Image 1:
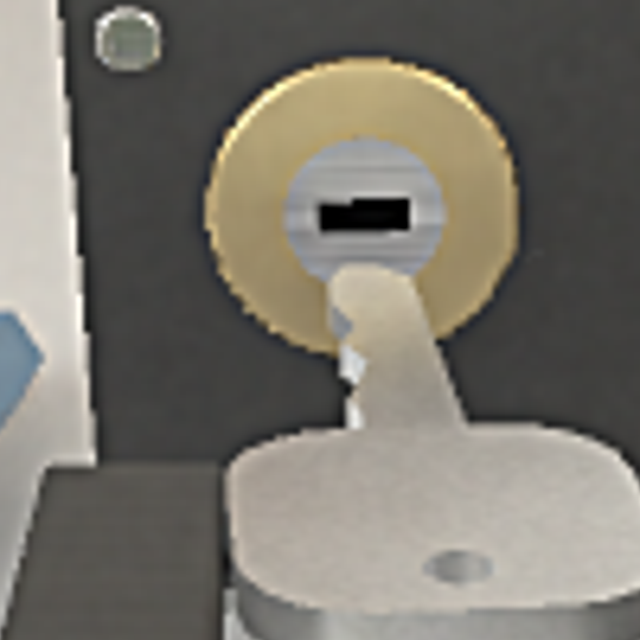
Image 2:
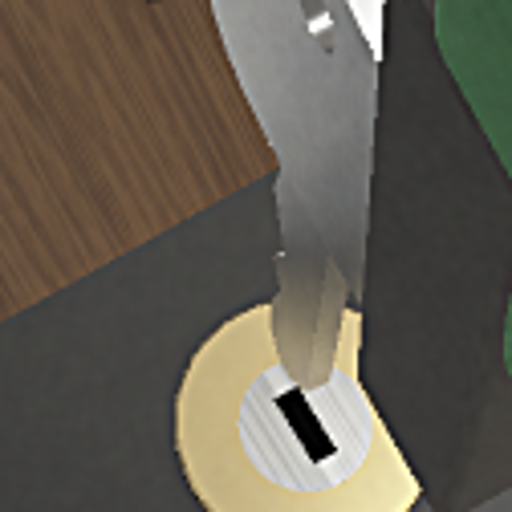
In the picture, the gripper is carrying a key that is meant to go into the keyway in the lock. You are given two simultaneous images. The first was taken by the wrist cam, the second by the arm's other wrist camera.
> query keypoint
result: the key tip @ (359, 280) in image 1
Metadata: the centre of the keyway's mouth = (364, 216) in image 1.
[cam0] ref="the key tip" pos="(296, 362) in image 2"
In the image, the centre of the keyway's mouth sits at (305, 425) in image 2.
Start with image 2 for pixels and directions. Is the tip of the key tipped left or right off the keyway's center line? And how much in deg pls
3 degrees left
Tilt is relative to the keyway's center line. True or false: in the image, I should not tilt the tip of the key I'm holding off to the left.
True
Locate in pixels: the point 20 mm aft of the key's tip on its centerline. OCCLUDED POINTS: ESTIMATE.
(308, 263)
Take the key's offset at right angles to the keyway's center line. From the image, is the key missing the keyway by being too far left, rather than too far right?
Yes
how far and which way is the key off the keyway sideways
1 mm left
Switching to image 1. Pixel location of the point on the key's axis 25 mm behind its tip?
(399, 407)
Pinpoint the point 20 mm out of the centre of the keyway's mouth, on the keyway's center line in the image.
(368, 299)
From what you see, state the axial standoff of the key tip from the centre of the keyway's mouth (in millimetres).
13
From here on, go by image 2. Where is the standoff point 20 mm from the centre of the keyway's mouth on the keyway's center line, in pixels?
(308, 328)
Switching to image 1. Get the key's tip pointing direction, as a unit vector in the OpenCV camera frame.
[-0.09, -0.40, 0.91]
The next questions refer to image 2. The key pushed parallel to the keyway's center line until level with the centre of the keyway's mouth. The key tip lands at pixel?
(295, 424)
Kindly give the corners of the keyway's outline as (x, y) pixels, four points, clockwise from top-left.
(273, 399), (297, 385), (338, 451), (313, 465)
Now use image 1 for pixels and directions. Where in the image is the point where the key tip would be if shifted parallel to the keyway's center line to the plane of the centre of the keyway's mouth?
(356, 225)
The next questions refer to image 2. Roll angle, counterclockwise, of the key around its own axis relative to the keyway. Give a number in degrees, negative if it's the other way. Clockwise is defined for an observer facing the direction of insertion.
-2
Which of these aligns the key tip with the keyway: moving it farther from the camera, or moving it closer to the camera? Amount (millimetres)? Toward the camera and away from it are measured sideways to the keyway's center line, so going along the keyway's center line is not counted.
0 mm
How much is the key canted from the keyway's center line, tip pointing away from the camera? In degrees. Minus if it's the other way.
4
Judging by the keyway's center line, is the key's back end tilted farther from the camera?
no
